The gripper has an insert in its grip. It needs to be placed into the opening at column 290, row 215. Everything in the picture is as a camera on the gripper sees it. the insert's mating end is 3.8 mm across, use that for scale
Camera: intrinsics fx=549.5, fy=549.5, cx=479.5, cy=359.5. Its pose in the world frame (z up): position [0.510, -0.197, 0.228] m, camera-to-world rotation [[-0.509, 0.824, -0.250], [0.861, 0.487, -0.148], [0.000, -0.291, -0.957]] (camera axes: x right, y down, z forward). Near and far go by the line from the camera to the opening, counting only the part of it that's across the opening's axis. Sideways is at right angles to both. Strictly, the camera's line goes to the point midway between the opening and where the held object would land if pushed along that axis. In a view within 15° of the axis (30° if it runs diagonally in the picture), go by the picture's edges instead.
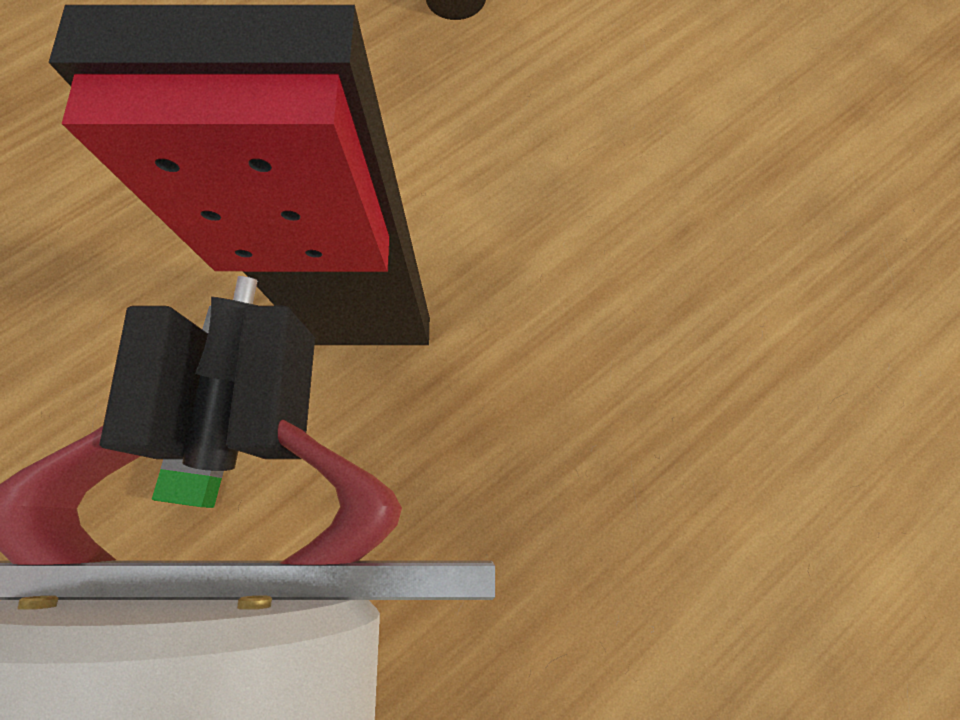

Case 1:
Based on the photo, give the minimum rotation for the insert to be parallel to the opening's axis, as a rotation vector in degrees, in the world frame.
[7, -13, 11]
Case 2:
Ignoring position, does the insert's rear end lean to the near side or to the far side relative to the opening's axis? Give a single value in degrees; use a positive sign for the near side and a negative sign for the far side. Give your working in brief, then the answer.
If it were straight, the insert would be seen about 67° from end-on
It's seen about 85° from end-on
Its rear end leans 85 - 67 = 18° to the far side, so its tip points to the near side
Answer: -18
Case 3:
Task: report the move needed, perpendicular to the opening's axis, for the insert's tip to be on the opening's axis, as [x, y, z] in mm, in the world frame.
[-3.3, 5.5, -2.5]
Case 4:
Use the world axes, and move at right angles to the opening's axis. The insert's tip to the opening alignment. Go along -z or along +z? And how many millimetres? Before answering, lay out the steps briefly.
Move right ≈ 6.9 mm, along [-0.47, 0.79, -0.39]
Move to the far side ≈ -0.2 mm, along [0.20, -0.34, -0.92]
z: 6.9 × -0.39 + -0.2 × -0.92 = -2.5 mm
Answer: -z, 2.5 mm
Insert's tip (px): [247, 278]
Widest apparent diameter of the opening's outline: 20 px
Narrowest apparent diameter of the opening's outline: 10 px
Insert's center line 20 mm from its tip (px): [228, 372]
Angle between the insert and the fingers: 18°
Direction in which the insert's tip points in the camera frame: [0.19, -0.98, 0.04]
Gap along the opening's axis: 16.3 mm
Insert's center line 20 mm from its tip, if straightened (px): [235, 370]
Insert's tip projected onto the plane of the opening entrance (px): [257, 209]
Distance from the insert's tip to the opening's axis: 6.9 mm
